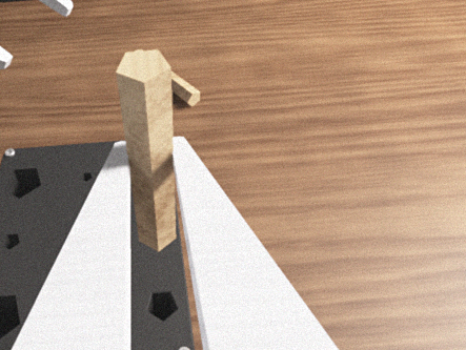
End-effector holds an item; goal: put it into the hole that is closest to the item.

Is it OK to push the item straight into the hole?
Yes. It's lined up and straight, so guide it straight in.
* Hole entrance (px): (161, 304)
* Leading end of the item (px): (157, 234)
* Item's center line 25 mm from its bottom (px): (154, 198)
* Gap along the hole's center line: 67.5 mm
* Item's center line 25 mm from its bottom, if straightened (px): (154, 197)
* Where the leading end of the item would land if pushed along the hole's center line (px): (162, 305)
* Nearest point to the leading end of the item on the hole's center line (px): (156, 234)
